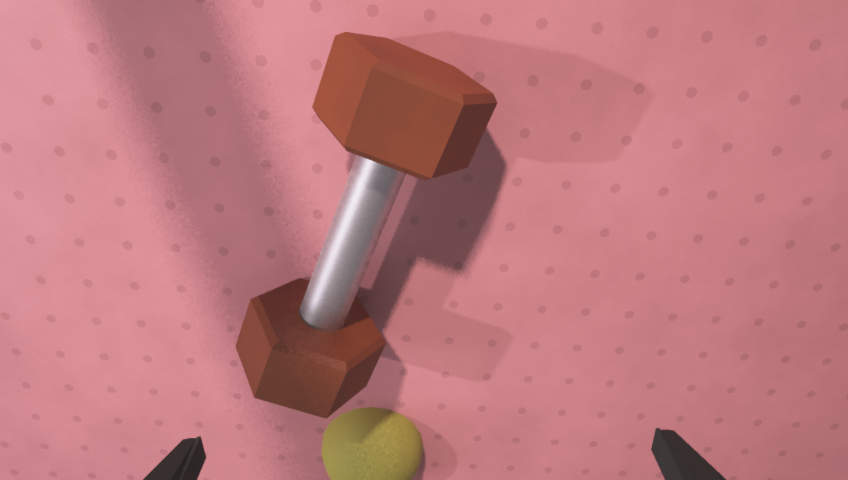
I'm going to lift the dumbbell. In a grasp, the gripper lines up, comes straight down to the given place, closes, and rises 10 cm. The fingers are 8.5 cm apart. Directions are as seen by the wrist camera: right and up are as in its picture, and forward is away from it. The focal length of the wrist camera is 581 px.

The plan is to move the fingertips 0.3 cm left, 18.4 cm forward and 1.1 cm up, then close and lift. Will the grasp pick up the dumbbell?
No.

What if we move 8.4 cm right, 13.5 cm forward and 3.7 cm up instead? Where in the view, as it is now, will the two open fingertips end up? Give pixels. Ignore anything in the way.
(525, 245) and (726, 241)
